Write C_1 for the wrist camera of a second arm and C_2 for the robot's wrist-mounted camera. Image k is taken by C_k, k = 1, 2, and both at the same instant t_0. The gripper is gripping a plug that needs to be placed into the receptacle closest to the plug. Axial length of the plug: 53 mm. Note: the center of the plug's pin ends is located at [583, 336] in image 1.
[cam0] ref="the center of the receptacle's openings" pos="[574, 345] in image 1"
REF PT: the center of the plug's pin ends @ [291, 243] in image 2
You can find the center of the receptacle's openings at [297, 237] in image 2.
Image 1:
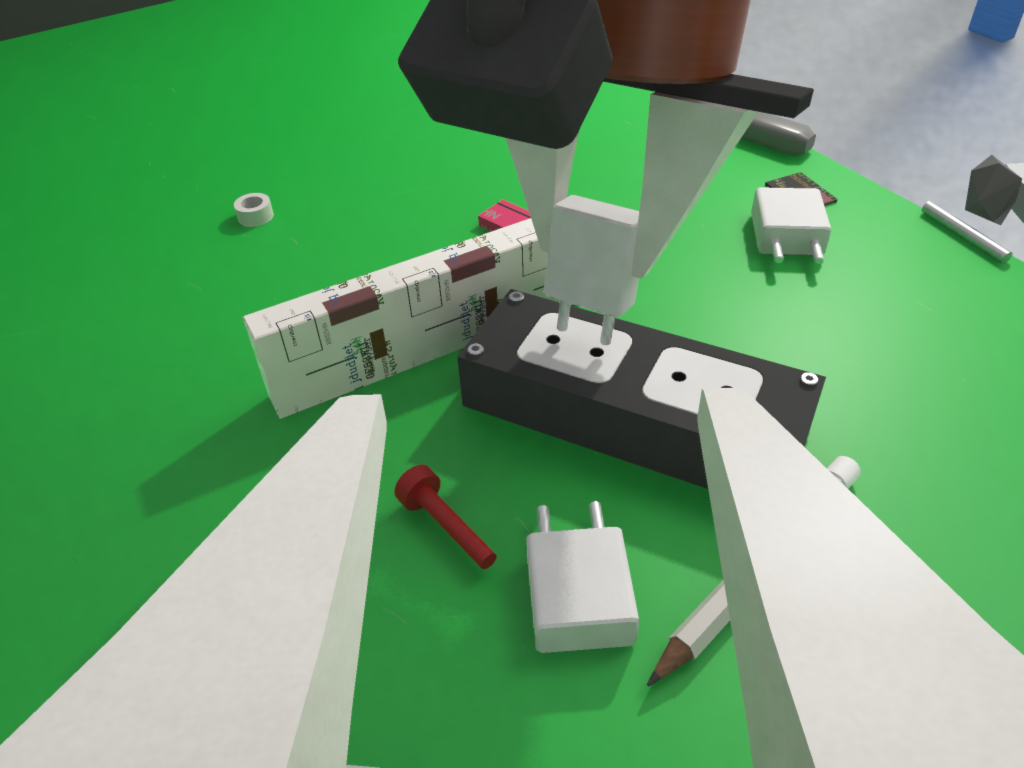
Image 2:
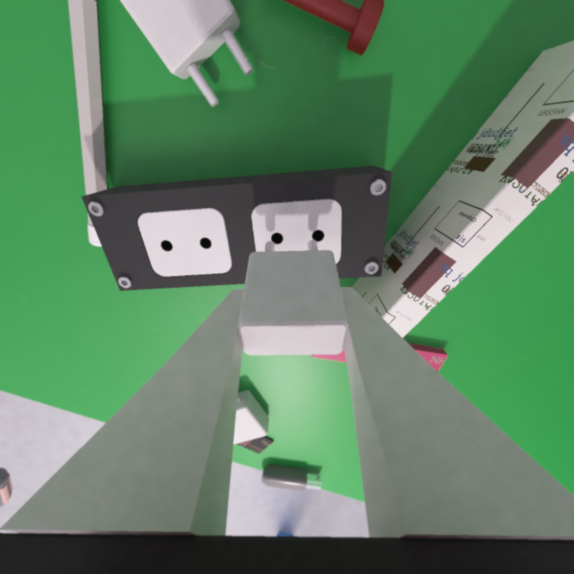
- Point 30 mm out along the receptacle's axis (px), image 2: [299, 263]
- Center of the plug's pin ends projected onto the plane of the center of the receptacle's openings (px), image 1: [582, 345]
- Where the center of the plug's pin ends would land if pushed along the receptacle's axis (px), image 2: [291, 240]
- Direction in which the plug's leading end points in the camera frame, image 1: [-0.08, 0.85, 0.51]
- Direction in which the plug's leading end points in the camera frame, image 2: [0.01, -0.69, 0.73]
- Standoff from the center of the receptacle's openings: 5 mm
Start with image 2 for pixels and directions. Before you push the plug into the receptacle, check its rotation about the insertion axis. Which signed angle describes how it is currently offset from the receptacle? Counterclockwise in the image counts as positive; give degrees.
-3°
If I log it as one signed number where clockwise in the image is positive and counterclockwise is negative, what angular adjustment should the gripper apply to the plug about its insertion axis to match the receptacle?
-3°
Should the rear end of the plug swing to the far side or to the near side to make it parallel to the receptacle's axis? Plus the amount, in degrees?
Near side, 15 deg
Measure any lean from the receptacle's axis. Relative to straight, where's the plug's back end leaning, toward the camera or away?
It's leaning away from the camera.
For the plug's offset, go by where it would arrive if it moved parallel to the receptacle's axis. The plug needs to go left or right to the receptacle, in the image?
Right
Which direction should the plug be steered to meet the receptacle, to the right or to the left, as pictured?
It should be steered to the right.
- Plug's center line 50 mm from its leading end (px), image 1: [600, 215]
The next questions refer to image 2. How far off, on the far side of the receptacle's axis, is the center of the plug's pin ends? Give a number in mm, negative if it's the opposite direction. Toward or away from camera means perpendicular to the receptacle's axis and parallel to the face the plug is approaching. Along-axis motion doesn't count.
1
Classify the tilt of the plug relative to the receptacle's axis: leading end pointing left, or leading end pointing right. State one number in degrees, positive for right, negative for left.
0
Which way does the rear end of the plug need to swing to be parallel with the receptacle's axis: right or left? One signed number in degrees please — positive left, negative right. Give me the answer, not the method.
0
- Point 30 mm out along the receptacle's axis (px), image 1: [576, 286]
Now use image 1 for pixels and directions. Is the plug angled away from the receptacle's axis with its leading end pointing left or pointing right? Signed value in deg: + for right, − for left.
-6
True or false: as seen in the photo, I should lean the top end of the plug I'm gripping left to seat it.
True
